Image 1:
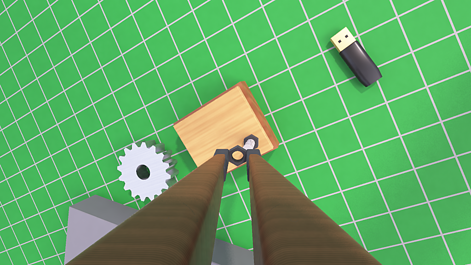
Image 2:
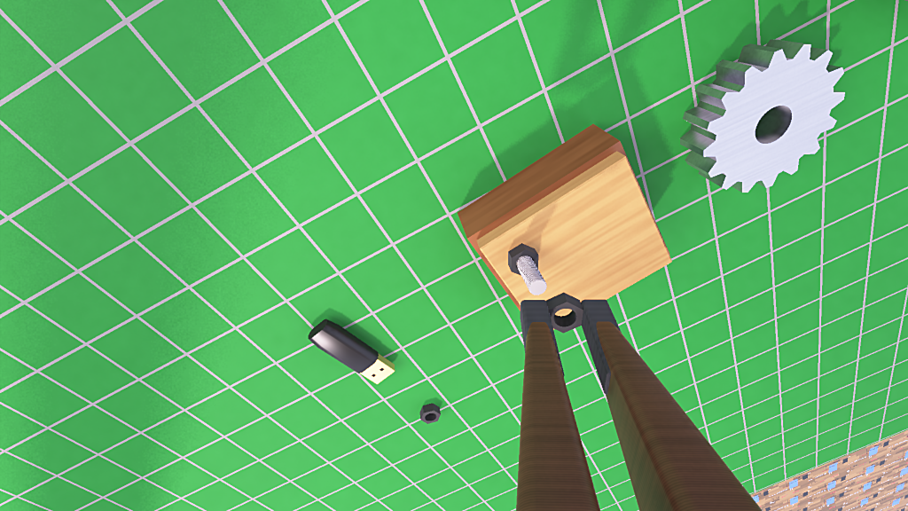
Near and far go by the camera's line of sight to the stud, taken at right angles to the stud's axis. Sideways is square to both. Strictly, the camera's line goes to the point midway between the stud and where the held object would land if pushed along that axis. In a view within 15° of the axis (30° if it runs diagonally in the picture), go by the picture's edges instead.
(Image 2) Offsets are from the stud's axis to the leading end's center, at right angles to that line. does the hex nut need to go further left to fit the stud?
yes

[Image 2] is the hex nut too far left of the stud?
no

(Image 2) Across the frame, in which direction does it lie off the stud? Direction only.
right

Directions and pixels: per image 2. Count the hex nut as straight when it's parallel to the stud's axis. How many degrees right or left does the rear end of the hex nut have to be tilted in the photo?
9° right.

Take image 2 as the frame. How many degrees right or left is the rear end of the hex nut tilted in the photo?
9° left.
